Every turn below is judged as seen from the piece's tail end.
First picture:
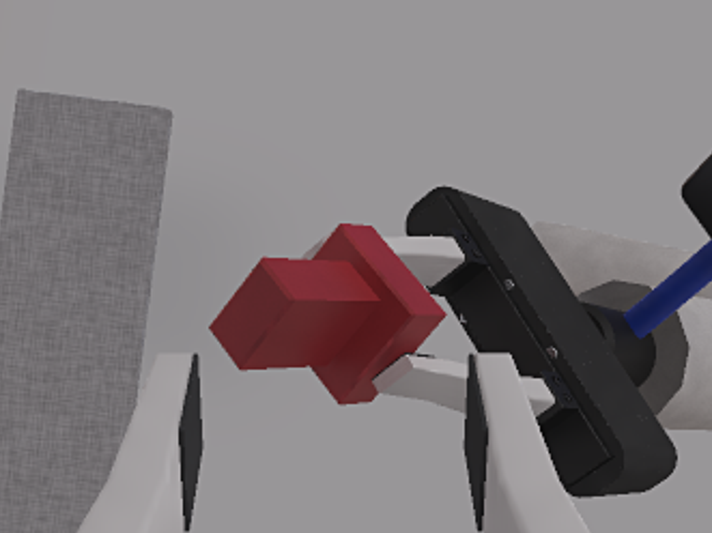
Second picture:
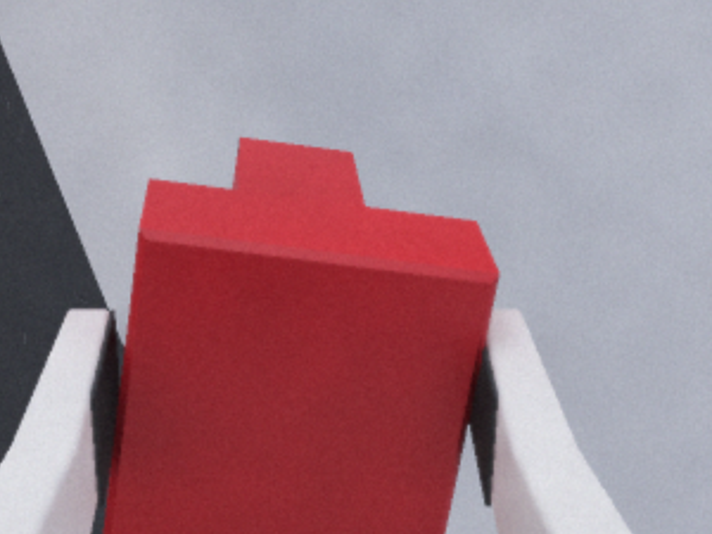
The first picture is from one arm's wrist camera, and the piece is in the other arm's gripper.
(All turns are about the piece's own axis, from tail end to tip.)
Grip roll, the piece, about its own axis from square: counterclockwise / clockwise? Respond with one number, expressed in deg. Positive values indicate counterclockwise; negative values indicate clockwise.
-8

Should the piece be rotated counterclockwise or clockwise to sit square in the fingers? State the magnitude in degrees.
counterclockwise, 8°
